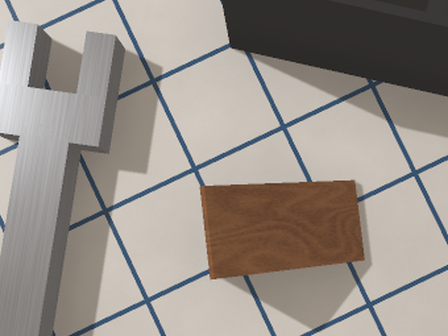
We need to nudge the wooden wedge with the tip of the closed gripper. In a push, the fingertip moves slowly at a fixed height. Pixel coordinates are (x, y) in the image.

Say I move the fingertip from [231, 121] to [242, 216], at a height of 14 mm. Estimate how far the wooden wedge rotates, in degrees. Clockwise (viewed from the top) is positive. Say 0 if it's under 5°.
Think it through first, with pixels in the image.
In the image, it goes mostly down.
The center of mass is at [266, 229].
The push's line passes left of the center of mass.
Pushing down, left of the center of mass, turns it counterclockwise.
Answer: -20
